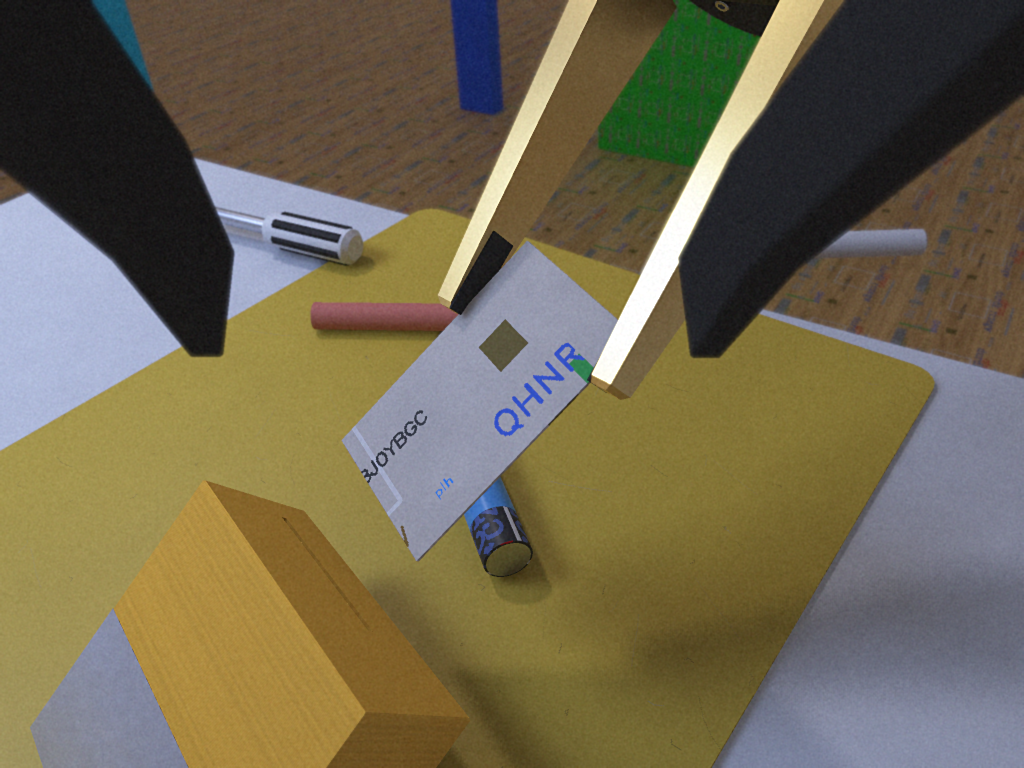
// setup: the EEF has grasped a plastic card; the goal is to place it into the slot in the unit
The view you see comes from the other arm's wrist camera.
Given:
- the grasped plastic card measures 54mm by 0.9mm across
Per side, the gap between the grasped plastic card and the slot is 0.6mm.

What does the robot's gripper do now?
Tilt the plastic card's tail end 8 degrees left and 4 degrees to the far side, pivoting on its tip. Move the plastic card 1.4 mm to the far side. Then slide it straight in.

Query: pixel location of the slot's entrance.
(324, 570)

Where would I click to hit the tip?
(376, 497)

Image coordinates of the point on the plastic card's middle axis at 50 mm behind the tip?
(492, 375)

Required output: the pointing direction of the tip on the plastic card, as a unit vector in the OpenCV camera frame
[-0.69, 0.72, 0.10]

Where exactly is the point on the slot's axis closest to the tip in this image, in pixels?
(377, 495)

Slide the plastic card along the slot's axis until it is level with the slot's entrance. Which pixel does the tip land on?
(323, 572)
